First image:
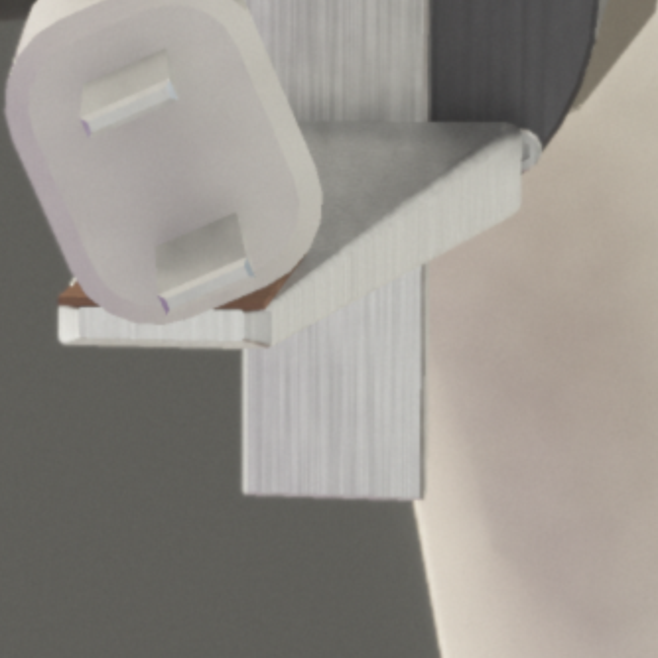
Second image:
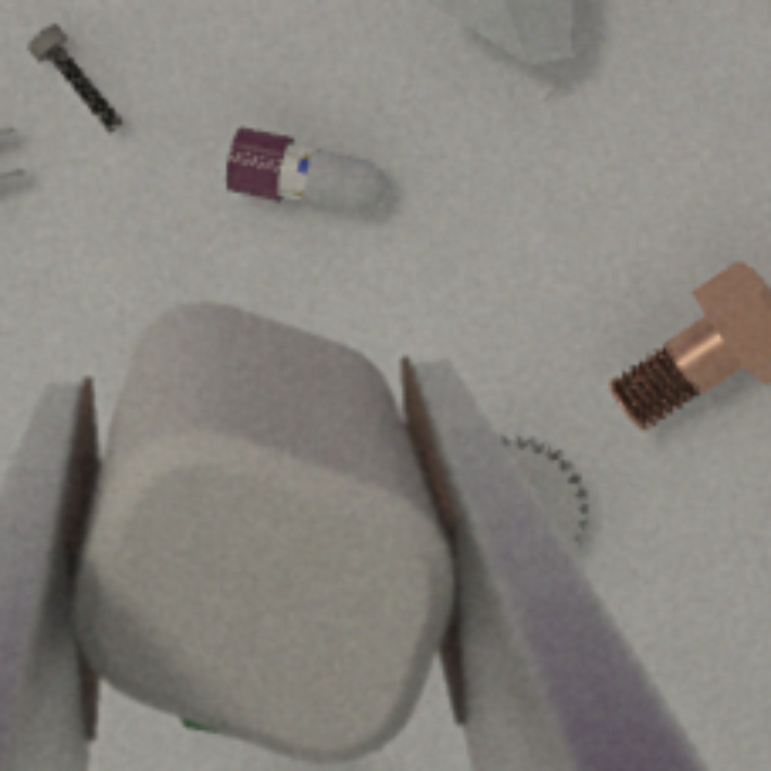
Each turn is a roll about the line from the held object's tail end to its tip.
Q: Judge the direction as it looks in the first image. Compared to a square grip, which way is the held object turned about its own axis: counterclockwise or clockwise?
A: Counterclockwise
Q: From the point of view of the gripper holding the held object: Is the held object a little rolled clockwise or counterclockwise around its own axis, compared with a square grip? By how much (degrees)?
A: Clockwise, 22.8 deg
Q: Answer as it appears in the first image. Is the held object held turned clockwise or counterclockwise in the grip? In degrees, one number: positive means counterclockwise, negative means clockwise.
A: 22.8
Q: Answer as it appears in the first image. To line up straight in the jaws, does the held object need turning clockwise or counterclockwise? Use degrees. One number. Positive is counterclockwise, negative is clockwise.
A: -22.8
